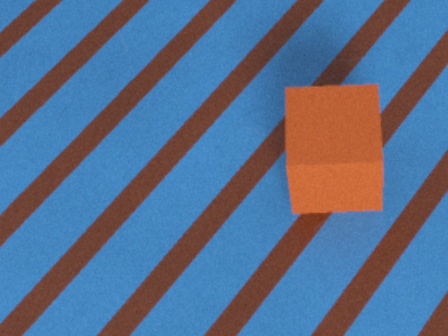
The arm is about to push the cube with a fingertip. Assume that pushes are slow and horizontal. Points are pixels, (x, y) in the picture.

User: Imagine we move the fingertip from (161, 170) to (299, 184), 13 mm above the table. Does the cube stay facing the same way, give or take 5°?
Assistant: No
